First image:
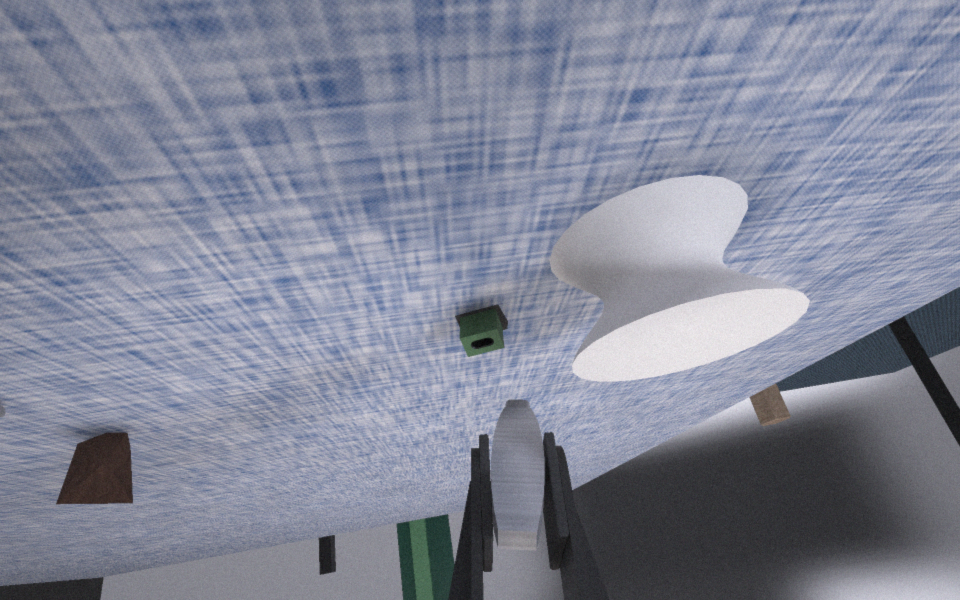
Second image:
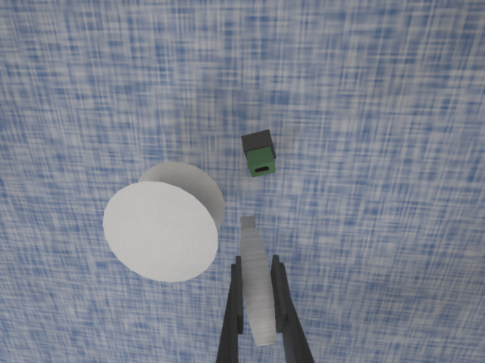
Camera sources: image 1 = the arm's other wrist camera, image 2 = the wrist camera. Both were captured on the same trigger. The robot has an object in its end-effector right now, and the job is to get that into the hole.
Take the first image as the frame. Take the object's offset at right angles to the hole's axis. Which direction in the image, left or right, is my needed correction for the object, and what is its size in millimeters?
Left, 10.2 mm
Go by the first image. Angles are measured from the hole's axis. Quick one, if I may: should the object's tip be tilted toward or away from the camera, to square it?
Toward
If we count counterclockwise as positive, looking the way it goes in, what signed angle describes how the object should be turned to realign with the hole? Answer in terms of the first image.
16.8°
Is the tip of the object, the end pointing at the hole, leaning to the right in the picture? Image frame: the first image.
Yes
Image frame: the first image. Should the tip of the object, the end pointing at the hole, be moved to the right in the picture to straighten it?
No
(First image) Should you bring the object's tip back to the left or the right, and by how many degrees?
The left, 4.2°
